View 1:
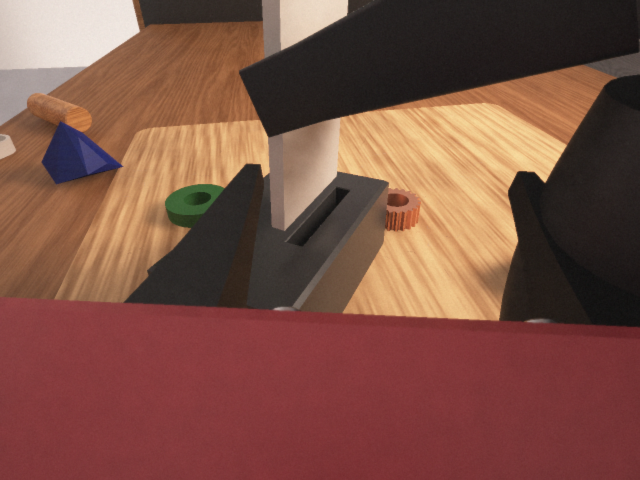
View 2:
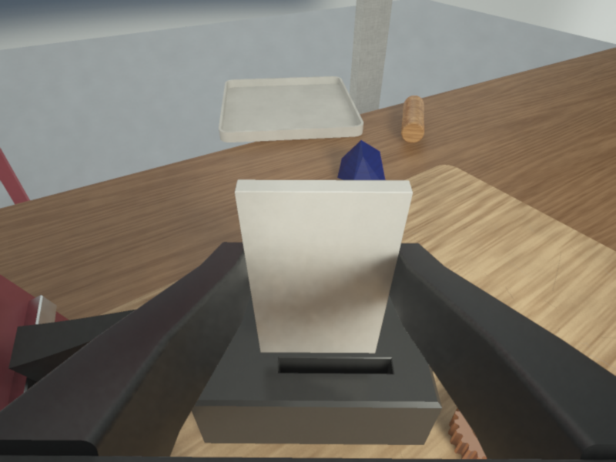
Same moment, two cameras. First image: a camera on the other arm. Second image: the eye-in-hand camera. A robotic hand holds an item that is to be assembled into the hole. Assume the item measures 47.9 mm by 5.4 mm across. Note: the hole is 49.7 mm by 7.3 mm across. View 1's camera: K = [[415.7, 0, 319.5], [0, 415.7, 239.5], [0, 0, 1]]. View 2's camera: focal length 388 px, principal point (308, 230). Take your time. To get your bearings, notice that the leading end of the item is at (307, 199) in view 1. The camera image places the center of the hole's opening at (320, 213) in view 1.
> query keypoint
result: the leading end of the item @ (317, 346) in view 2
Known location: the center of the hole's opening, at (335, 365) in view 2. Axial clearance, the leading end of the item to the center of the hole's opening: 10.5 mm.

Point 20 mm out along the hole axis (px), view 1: (320, 171)
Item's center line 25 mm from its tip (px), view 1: (308, 142)
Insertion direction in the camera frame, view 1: [0.01, 0.82, 0.58]
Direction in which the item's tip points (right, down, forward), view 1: [-0.03, 0.80, 0.60]
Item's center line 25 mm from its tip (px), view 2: (318, 312)
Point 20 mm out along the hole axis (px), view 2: (337, 338)
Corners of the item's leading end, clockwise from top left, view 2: (261, 340), (373, 341), (375, 353), (260, 352)
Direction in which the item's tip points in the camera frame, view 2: [0.00, 0.73, 0.69]
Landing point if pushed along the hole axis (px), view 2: (317, 360)
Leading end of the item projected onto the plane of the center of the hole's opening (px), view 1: (308, 221)
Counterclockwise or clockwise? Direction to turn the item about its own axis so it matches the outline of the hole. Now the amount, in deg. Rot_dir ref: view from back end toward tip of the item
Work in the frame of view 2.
0°
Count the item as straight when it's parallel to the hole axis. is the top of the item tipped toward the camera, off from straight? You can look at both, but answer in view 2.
yes
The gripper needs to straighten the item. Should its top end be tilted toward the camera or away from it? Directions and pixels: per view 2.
away
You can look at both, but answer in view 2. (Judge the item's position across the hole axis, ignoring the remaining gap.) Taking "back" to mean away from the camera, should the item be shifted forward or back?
forward
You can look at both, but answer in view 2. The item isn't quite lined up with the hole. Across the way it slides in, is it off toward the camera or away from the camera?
away
